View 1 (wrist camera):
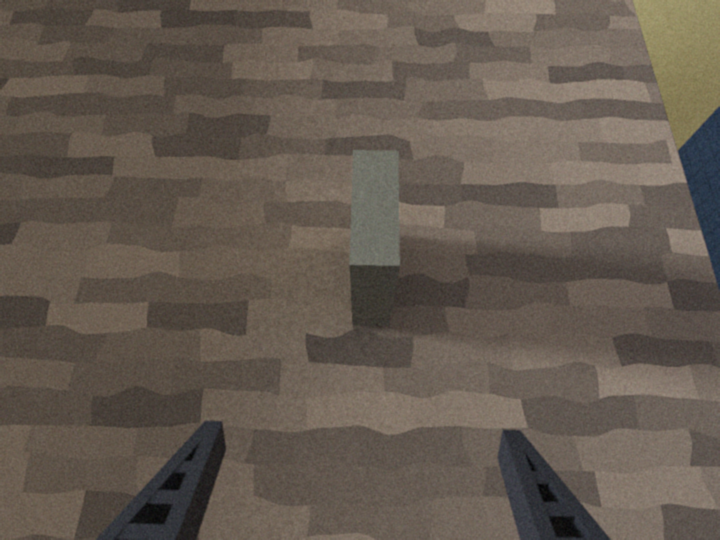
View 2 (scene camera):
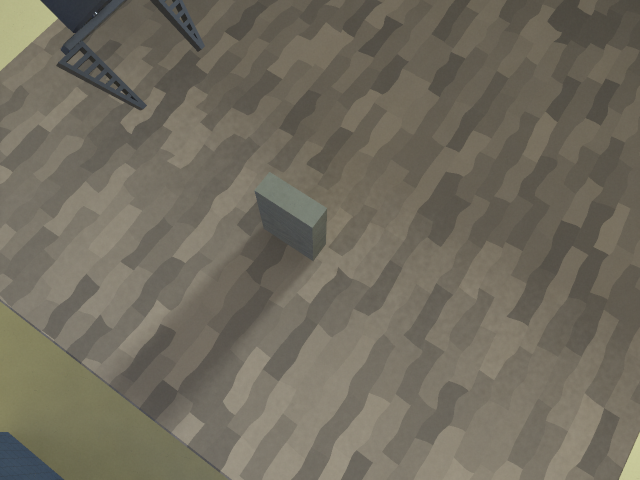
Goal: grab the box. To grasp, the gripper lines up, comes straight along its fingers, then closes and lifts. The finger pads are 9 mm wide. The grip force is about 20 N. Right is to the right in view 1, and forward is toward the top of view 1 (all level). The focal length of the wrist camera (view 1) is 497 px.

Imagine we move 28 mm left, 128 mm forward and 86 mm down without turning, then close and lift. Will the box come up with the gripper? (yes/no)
no
